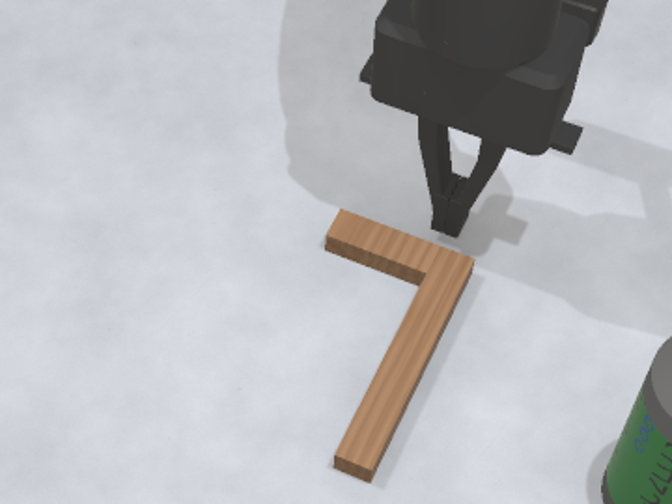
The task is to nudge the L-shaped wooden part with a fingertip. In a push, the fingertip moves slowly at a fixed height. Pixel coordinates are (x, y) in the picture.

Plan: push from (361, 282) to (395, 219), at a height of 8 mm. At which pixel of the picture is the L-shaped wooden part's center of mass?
(399, 325)

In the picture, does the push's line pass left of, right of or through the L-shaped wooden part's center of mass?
Left of it

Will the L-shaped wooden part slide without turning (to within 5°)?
No
